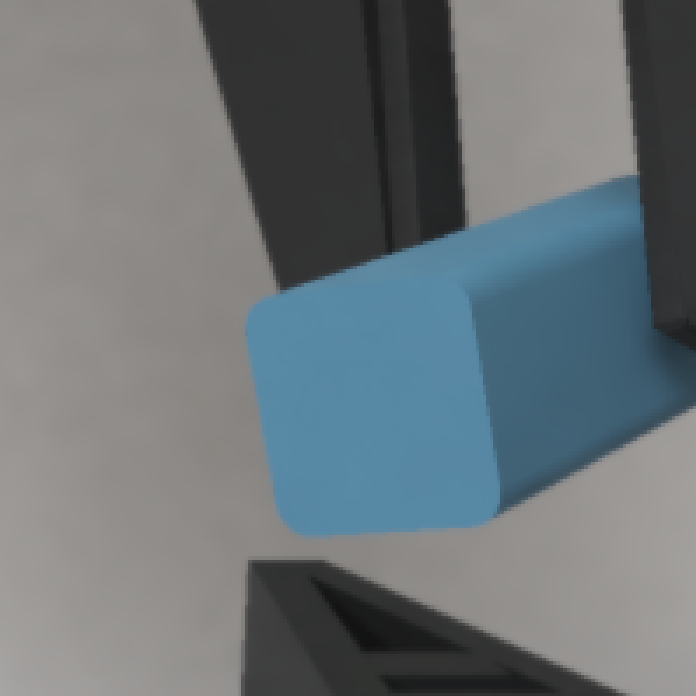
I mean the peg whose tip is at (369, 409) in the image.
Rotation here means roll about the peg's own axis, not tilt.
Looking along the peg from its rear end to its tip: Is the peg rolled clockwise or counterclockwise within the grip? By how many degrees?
9 degrees counterclockwise
